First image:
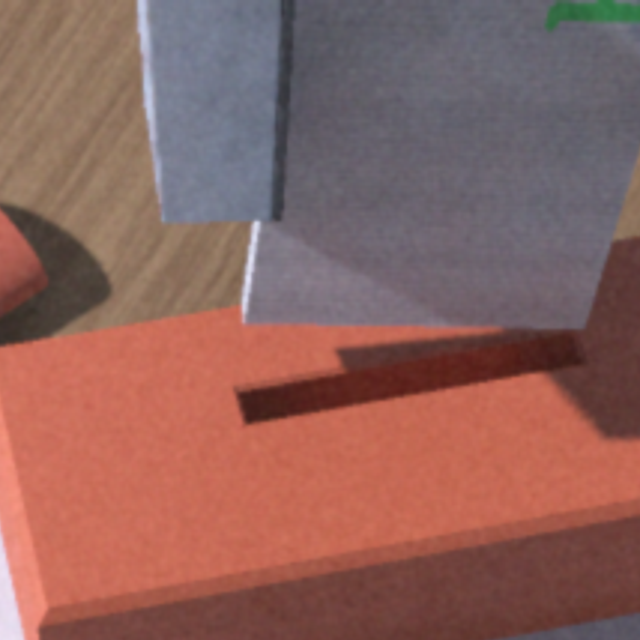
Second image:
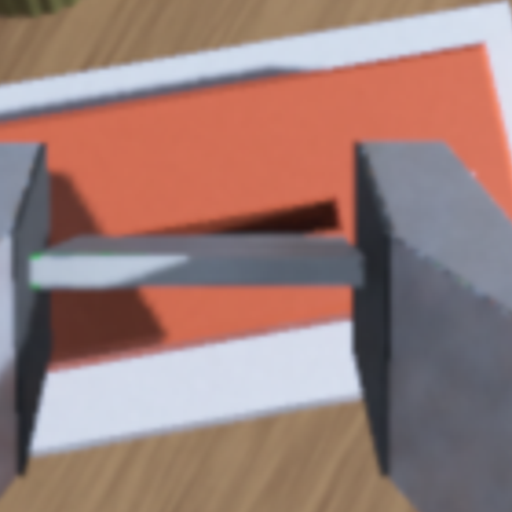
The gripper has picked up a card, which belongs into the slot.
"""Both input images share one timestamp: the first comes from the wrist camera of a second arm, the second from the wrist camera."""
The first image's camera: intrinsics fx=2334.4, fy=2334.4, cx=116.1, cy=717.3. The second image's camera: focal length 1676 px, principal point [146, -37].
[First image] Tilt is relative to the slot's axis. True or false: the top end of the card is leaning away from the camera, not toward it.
True
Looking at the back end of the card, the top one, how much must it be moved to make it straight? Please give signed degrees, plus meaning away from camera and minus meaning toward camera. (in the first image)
-10°
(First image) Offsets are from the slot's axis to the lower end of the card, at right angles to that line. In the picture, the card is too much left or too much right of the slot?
Too much left
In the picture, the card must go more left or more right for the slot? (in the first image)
More right
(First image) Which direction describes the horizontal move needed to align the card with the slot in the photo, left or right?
Right
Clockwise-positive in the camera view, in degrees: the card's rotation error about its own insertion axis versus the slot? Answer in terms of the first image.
10°
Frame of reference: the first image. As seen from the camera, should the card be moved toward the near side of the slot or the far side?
near
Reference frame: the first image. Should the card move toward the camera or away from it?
toward
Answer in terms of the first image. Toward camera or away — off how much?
2 mm away from the camera.
